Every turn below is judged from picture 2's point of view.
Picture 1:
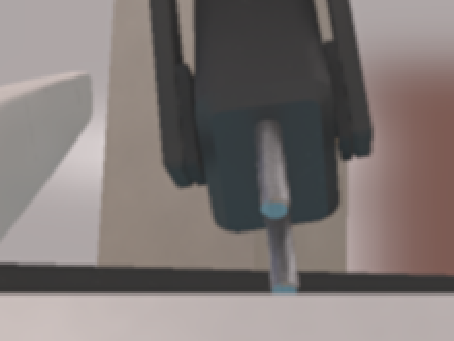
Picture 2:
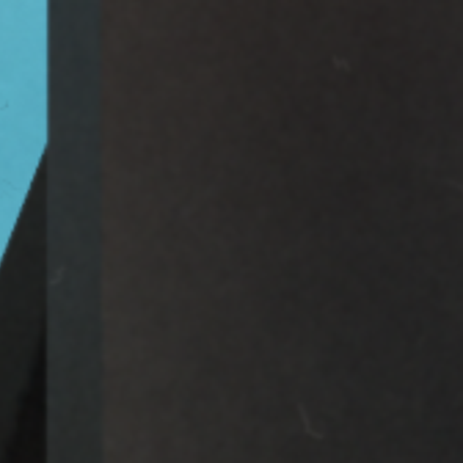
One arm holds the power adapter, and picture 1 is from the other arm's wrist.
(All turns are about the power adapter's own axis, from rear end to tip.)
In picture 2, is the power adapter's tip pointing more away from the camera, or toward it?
Away
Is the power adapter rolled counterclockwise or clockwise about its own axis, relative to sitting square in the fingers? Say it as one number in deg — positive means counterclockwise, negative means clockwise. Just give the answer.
3
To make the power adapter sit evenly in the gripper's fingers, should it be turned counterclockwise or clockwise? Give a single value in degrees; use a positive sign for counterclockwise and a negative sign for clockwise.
-3
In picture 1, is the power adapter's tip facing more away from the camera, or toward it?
Toward
